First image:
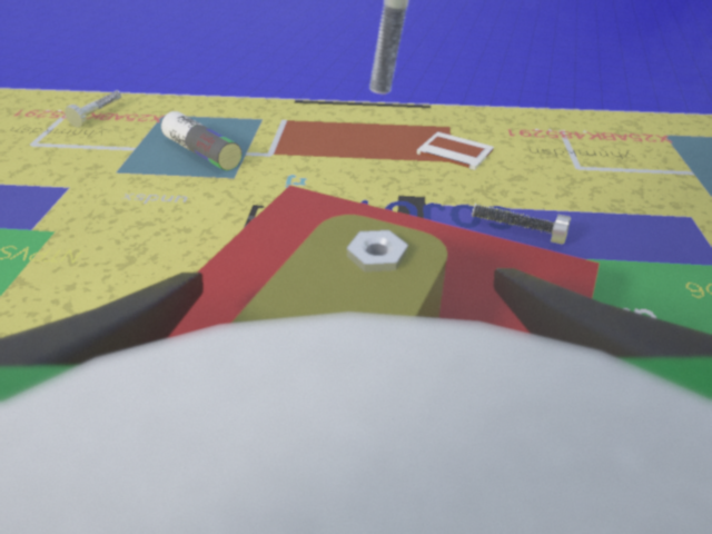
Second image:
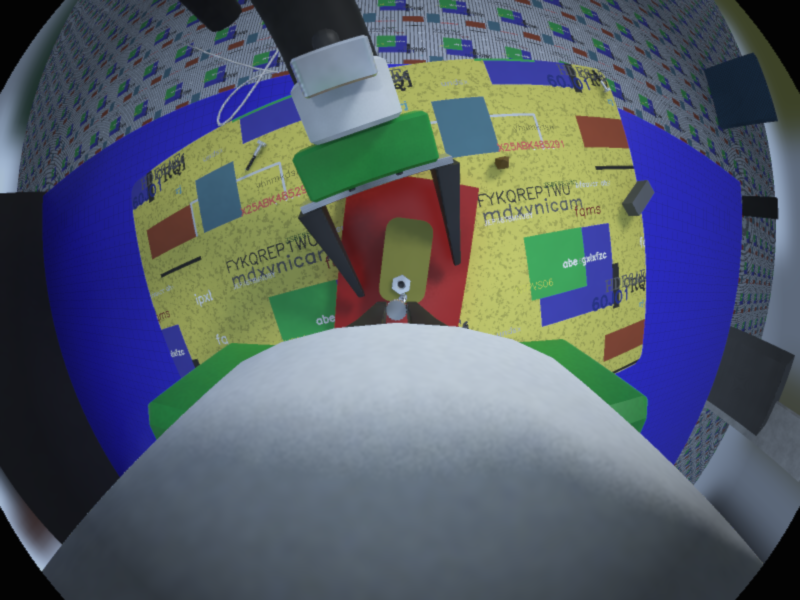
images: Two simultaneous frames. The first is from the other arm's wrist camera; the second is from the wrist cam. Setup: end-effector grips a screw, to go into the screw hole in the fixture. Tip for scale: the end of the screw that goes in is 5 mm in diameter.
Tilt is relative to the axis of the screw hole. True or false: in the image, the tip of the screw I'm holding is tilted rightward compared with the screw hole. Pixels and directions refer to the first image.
False
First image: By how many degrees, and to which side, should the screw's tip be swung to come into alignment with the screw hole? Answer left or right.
8 degrees, right
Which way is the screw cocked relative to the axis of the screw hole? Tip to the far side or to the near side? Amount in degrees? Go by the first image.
2 deg to the far side
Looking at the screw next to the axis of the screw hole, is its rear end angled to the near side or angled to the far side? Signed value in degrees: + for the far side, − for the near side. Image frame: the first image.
-2
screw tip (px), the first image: (379, 89)
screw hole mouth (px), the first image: (377, 246)
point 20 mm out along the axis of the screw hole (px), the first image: (379, 183)
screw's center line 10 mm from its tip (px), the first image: (388, 45)
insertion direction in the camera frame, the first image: [-0.01, 0.78, 0.63]
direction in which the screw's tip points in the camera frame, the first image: [-0.15, 0.74, 0.65]
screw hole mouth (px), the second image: (401, 284)
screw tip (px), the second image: (403, 296)
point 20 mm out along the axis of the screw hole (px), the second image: (401, 289)
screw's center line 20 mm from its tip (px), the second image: (399, 304)
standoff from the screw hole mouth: 44.3 mm
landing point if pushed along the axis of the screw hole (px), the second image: (402, 285)
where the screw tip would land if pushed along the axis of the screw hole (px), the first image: (374, 245)
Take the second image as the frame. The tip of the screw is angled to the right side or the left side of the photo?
It is angled to the right side.
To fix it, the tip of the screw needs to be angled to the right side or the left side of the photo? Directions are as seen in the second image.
It needs to be angled to the left side.
